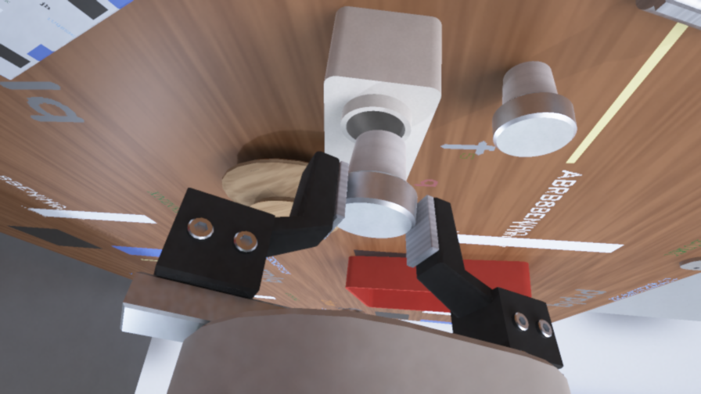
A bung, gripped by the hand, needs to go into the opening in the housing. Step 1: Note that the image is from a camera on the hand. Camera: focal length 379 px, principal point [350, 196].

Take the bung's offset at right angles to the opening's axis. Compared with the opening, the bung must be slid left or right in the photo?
Left
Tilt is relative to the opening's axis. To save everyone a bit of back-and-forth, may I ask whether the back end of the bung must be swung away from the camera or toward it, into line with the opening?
Away
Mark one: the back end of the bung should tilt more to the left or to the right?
right
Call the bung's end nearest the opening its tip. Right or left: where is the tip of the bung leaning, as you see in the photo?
right
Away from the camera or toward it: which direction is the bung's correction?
Toward the camera.
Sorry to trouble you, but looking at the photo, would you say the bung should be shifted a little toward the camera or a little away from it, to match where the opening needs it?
toward
